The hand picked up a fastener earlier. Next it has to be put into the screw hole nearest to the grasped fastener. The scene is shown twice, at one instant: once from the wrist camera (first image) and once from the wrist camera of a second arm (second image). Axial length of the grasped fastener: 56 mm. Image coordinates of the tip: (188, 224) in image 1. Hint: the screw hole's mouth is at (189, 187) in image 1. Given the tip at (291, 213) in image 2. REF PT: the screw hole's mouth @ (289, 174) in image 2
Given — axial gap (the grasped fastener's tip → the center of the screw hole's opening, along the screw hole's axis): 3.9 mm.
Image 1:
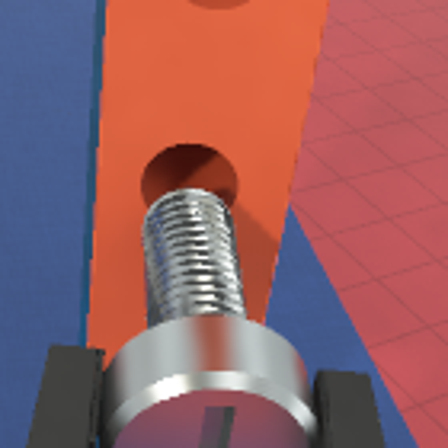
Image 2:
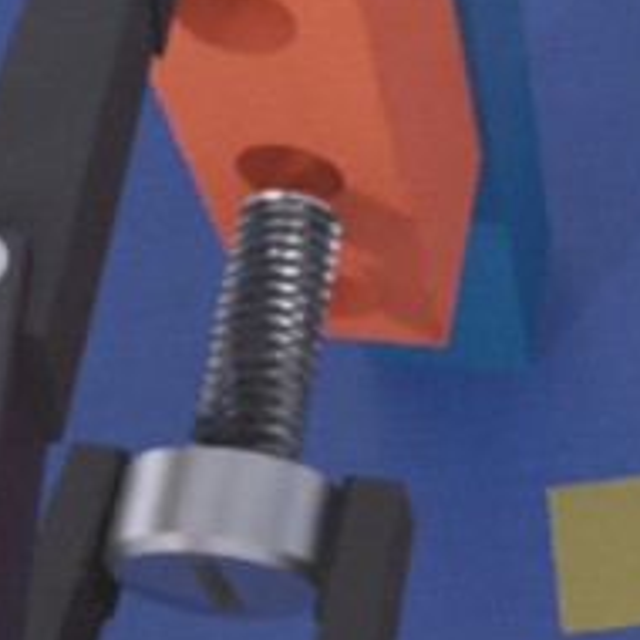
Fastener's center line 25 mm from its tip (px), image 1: (196, 317)
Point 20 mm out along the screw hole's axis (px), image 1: (190, 256)
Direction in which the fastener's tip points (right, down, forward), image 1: [-0.07, -0.72, 0.69]
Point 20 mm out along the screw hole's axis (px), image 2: (258, 294)
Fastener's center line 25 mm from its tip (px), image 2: (260, 368)
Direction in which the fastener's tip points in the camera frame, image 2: [0.07, -0.79, 0.61]
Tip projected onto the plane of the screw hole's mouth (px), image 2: (297, 191)
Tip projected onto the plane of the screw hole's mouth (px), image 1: (187, 212)

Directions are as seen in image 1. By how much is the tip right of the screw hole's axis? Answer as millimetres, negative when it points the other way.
0

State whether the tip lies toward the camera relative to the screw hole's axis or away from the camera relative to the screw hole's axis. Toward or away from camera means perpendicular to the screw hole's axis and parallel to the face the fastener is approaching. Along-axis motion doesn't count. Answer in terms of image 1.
Away

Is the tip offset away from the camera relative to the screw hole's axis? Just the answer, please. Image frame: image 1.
Yes

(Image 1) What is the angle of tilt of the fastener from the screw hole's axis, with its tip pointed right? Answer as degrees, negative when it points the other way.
-3

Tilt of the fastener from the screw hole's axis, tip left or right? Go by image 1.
Left
